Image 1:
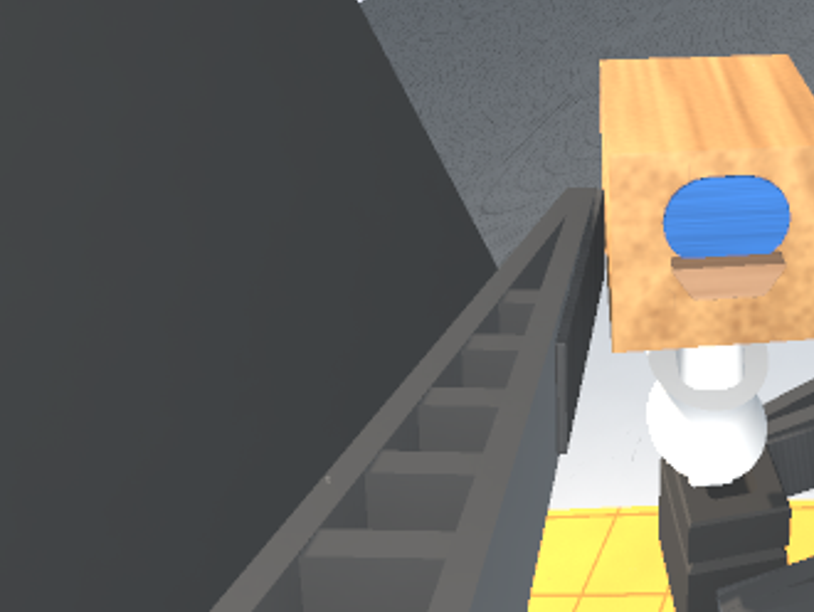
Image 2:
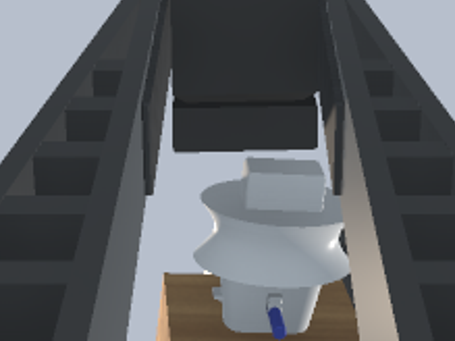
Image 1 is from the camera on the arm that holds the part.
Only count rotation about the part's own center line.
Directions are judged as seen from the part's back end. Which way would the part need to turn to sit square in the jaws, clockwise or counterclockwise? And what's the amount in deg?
clockwise, 8°
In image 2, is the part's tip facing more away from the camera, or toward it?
toward
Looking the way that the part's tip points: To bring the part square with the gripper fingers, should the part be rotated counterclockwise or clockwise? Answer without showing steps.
clockwise
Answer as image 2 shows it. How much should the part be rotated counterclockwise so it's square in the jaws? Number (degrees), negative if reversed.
8
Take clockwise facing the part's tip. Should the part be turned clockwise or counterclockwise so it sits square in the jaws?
counterclockwise
